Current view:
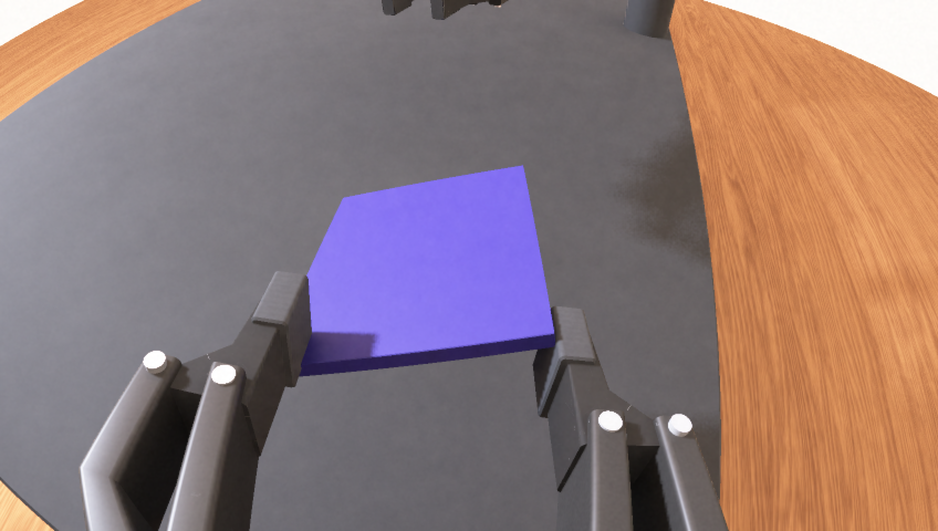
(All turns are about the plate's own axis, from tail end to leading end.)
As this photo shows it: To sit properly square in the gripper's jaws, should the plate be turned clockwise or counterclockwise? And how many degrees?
clockwise, 19°
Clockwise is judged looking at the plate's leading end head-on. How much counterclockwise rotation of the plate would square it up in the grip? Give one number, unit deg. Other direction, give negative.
19
